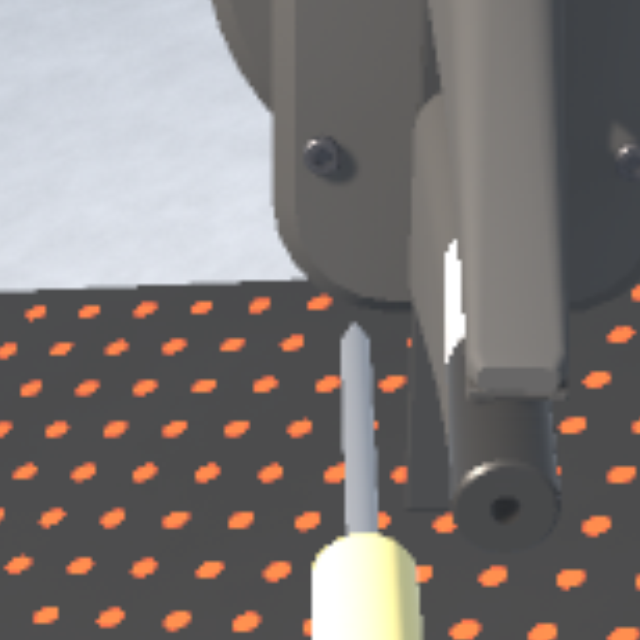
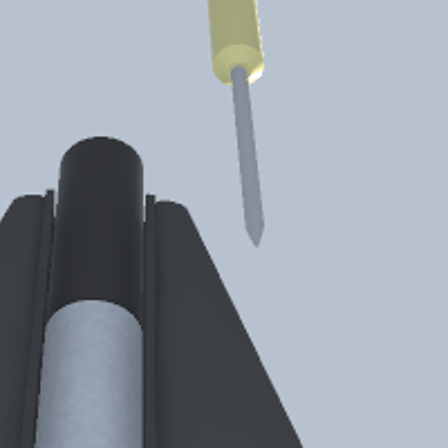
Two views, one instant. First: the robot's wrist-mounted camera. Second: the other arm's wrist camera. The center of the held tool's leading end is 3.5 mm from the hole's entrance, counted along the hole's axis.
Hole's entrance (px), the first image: [505, 510]
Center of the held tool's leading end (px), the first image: [354, 324]
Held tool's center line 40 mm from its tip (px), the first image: [365, 598]
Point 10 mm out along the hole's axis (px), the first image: [509, 572]
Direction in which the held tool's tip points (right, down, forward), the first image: [0.00, -0.59, 0.80]
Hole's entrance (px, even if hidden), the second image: [101, 168]
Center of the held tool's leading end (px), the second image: [256, 246]
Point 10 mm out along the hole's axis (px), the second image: [104, 117]
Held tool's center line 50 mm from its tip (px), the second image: [233, 18]
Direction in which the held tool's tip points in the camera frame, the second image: [-0.03, 0.62, -0.78]
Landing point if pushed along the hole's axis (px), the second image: [258, 266]
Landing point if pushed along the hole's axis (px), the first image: [355, 305]

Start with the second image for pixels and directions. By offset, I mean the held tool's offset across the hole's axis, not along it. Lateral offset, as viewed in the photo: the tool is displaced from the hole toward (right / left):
Right

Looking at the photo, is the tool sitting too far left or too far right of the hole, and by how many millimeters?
Too far right, 17.4 mm

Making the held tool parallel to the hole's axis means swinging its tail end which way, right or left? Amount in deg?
0°

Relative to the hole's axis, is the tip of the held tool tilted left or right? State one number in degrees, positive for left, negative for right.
0

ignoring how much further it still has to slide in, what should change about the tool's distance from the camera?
make it closer

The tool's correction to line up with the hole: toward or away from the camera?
Toward

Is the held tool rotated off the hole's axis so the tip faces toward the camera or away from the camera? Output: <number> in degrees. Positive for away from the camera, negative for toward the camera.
+2
